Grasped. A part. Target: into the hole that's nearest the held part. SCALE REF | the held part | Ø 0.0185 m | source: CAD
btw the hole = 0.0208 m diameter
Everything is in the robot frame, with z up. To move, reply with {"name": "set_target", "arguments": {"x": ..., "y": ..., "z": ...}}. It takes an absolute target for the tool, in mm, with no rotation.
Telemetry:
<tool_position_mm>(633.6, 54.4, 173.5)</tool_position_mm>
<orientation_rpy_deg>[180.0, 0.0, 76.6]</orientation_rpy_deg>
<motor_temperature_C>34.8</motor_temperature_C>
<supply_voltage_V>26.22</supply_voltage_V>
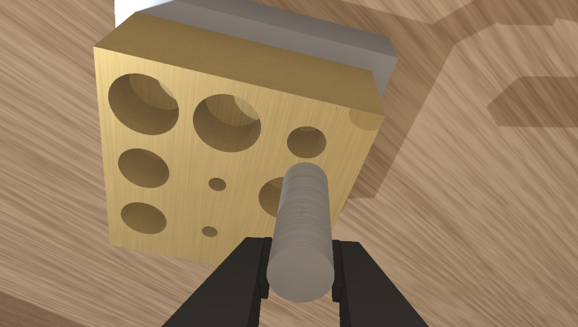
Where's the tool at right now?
(633.6, 54.4, 173.5)
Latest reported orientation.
[180.0, 0.0, 76.6]
